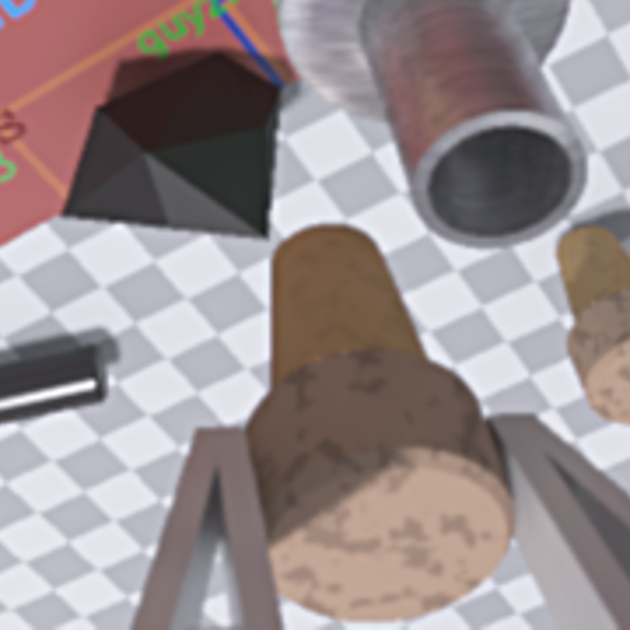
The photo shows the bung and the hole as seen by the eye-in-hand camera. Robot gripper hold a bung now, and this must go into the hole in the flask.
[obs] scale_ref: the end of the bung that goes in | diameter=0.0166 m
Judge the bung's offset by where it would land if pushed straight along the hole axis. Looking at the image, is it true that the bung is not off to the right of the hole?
Yes
